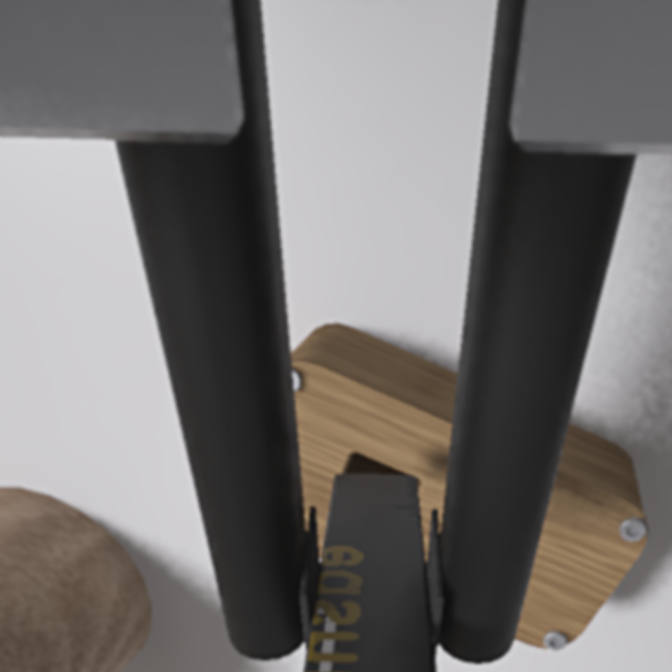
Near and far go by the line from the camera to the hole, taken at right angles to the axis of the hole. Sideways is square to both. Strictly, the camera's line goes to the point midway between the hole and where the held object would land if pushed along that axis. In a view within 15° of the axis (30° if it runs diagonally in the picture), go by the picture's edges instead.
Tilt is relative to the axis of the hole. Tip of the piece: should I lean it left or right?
Right.
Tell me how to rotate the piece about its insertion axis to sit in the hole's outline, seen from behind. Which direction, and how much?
Clockwise, 19.6 degrees
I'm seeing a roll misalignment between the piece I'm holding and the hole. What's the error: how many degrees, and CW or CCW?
19.6° CCW
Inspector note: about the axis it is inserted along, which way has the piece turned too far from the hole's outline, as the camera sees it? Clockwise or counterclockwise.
counterclockwise
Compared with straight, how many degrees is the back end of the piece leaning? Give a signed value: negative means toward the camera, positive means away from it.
-7.7°
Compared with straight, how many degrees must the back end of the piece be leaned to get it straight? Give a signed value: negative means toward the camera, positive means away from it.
+7.7°
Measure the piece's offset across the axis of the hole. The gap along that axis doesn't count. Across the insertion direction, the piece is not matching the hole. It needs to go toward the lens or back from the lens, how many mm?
Back from the lens, 9.8 mm.
